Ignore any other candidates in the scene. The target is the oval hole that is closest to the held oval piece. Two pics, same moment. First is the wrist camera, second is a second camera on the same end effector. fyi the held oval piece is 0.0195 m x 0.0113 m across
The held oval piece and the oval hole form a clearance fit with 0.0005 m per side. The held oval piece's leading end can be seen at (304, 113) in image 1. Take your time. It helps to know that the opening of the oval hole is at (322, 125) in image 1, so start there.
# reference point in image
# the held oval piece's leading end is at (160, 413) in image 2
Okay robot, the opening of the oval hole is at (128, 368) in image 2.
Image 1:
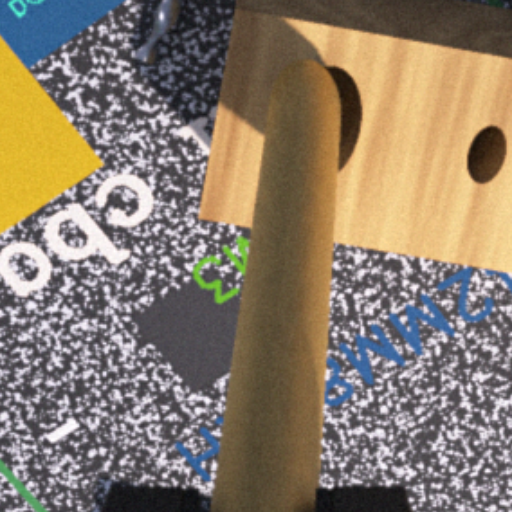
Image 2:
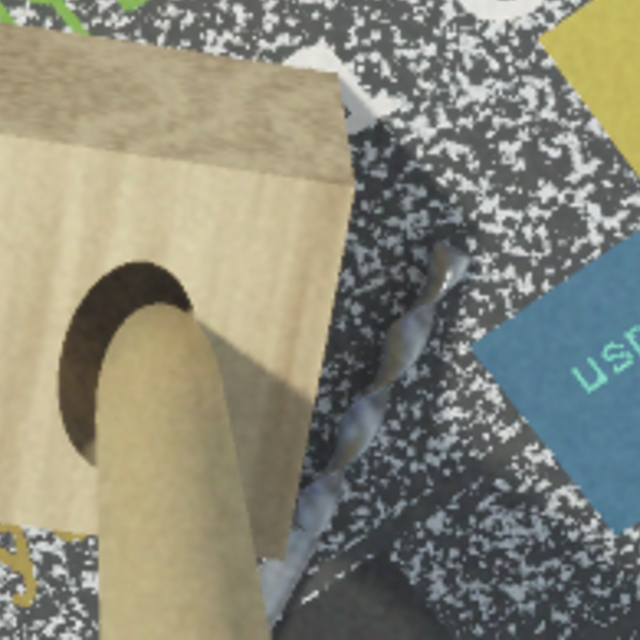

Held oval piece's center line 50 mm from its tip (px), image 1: (284, 314)
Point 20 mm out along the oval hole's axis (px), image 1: (323, 174)
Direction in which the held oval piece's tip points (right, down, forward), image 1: [0.07, -0.52, 0.85]
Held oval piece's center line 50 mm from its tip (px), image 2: (181, 619)
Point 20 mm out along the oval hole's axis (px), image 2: (121, 476)
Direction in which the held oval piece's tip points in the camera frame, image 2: [-0.10, -0.04, 0.99]
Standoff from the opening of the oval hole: 3 mm
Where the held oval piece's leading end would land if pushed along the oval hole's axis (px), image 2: (161, 399)
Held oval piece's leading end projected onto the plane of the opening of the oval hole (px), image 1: (304, 107)
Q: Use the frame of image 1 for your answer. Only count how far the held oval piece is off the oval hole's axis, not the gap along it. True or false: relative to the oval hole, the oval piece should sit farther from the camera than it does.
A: True
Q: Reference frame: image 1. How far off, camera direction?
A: 3 mm too close to the camera.
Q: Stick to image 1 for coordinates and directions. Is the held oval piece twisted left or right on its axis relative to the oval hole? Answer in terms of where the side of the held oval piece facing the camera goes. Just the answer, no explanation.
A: Left
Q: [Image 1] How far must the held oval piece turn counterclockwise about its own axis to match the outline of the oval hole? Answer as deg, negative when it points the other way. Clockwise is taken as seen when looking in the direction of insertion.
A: -10
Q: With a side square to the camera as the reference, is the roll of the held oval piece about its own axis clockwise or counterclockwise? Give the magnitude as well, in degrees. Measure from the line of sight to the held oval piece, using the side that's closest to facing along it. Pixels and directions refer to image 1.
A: Counterclockwise, 5°
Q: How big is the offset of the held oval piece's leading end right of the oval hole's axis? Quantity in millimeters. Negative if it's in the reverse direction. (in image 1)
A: -3
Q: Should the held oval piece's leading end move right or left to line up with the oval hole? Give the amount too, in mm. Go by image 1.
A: Right, 3 mm
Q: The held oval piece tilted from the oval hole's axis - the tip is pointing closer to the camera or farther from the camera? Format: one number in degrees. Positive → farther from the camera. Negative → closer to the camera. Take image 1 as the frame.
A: -10
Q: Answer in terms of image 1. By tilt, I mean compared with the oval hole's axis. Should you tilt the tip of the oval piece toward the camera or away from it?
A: away
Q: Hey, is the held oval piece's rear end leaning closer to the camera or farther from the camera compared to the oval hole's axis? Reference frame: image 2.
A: Closer
